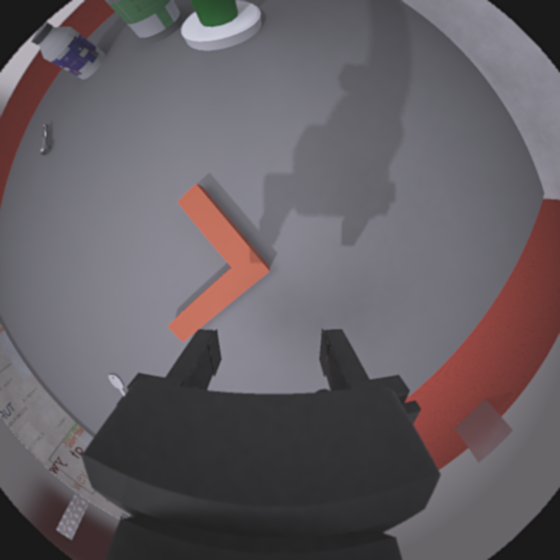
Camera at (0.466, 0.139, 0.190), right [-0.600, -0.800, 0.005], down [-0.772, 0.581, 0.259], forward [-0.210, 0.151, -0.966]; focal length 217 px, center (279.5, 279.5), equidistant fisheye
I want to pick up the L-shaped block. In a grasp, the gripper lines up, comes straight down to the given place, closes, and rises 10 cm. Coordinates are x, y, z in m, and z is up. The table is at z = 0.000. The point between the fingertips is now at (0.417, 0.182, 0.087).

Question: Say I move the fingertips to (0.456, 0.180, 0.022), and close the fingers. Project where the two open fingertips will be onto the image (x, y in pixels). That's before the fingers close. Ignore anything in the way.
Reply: (211, 265) and (281, 264)

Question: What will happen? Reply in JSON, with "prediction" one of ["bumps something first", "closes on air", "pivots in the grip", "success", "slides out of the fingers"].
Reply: {"prediction": "closes on air"}

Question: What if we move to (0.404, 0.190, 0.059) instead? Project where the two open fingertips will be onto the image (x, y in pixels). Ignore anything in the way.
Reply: (233, 342) and (314, 341)

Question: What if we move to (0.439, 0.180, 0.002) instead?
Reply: (228, 275) and (291, 275)

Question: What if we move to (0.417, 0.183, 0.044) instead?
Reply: (233, 314) and (310, 314)

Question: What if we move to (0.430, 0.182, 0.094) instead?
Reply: (200, 333) and (308, 334)

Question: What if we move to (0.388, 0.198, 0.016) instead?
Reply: (247, 333) and (309, 333)

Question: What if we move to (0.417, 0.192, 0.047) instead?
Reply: (223, 322) and (300, 322)

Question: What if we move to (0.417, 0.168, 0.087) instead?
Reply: (237, 332) and (341, 330)

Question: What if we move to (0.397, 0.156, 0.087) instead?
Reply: (277, 344) and (374, 339)
